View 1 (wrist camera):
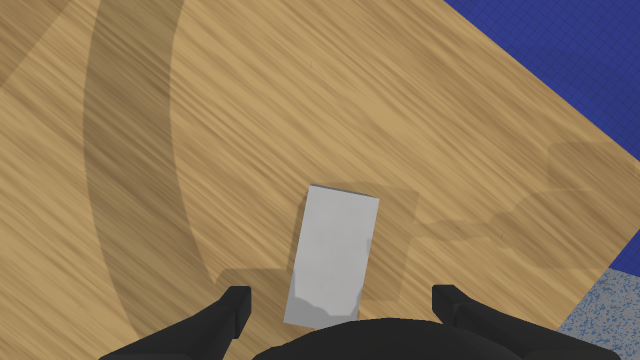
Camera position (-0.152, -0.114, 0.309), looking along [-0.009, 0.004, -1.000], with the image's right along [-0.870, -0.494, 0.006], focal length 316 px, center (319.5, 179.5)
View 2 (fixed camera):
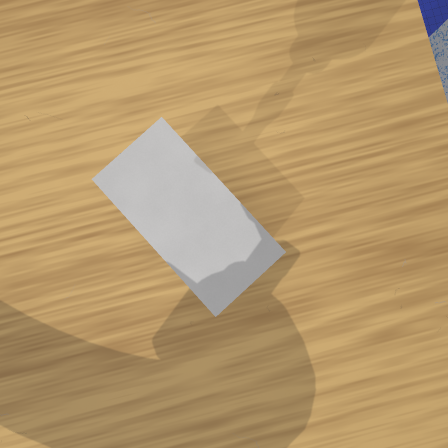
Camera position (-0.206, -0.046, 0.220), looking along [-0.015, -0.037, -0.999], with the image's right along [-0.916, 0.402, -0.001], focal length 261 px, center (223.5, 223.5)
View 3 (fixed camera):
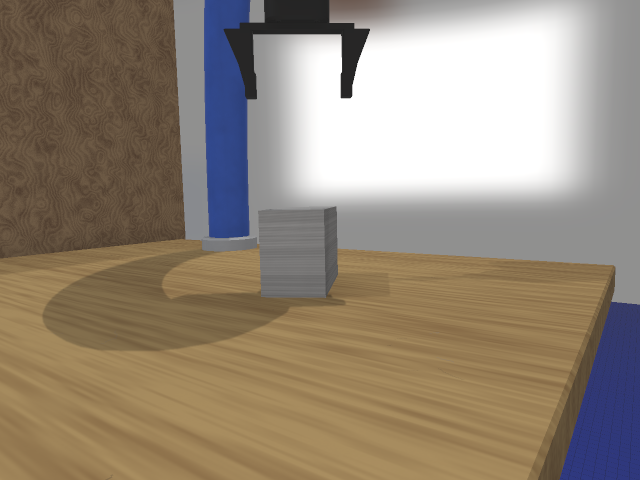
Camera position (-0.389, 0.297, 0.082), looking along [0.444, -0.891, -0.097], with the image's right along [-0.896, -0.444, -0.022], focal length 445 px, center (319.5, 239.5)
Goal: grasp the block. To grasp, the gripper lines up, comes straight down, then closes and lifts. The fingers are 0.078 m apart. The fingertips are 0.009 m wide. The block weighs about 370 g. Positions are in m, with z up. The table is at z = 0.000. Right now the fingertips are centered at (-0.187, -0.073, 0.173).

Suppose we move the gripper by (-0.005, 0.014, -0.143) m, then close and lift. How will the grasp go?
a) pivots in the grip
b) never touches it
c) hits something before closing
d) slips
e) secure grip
e

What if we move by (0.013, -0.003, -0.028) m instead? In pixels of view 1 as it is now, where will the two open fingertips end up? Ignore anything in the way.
(244, 261) and (394, 260)

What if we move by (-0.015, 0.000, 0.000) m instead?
(281, 316) and (461, 315)

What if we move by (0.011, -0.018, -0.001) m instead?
(250, 250) and (429, 249)

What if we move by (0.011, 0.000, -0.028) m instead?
(244, 268) and (393, 267)

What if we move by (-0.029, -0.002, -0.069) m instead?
(313, 278) and (433, 277)

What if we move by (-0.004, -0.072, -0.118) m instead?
(330, 167) and (427, 166)

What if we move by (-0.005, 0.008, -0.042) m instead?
(267, 287) and (405, 286)

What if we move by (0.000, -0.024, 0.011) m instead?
(275, 258) and (471, 256)
